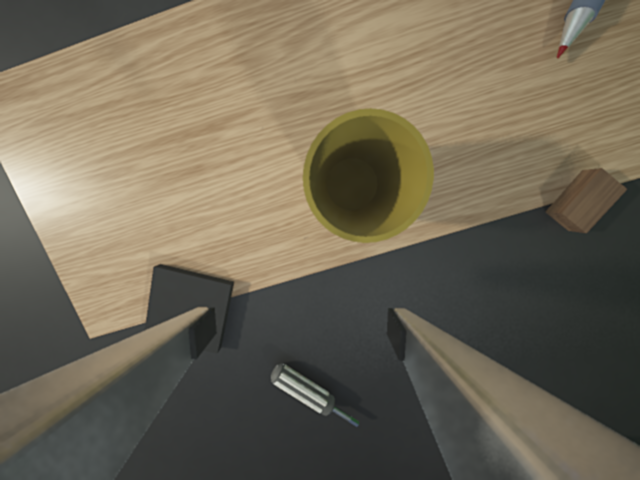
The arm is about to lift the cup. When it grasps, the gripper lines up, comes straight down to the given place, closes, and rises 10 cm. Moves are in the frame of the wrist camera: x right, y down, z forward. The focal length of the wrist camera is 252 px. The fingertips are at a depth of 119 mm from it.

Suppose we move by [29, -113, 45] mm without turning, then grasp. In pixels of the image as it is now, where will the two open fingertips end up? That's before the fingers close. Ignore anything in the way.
[289, 126] and [413, 125]

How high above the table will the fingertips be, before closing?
41 mm

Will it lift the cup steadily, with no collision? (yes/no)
no

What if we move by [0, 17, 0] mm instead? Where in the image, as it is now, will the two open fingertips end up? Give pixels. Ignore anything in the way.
[216, 356] and [387, 357]

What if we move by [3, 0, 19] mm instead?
[235, 308] and [382, 309]
